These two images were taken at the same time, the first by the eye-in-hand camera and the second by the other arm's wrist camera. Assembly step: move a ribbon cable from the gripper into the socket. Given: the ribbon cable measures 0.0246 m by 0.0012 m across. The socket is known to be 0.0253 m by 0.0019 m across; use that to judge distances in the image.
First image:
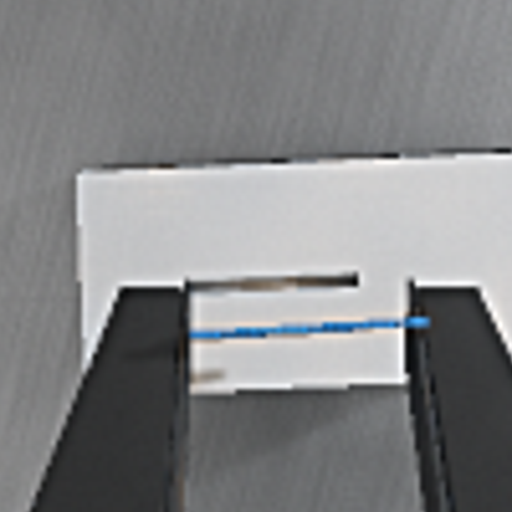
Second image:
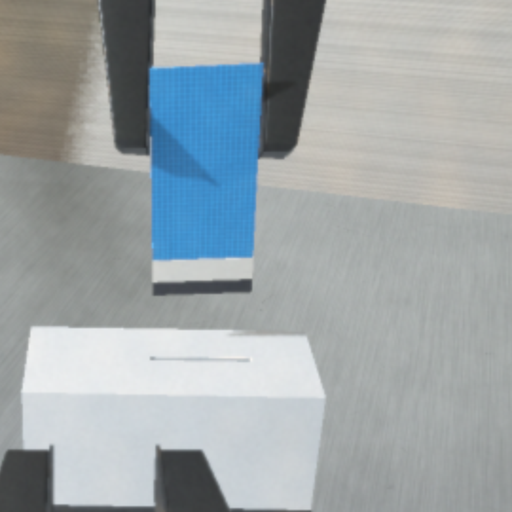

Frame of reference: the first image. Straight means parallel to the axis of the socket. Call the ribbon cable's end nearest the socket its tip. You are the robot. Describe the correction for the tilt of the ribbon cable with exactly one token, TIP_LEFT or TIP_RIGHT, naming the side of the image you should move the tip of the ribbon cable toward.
TIP_RIGHT

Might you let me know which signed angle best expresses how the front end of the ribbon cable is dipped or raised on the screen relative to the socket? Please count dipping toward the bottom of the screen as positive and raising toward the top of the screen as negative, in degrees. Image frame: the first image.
+7°

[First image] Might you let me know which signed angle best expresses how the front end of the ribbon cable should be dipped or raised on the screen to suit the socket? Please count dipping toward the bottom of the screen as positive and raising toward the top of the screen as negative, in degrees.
-7°

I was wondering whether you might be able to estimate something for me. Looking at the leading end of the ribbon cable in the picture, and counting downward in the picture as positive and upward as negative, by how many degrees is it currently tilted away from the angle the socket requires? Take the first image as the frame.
+7°

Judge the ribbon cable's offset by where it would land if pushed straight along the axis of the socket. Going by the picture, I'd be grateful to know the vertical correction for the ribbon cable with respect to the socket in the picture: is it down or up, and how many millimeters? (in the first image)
Up, 5 mm

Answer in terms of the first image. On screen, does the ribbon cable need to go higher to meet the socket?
Yes

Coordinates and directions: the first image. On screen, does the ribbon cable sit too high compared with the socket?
No

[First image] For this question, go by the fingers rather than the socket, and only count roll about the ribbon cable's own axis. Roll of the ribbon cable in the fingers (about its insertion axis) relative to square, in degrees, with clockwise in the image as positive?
-3°

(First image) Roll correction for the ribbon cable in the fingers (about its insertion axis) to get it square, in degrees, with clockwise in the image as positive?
3°
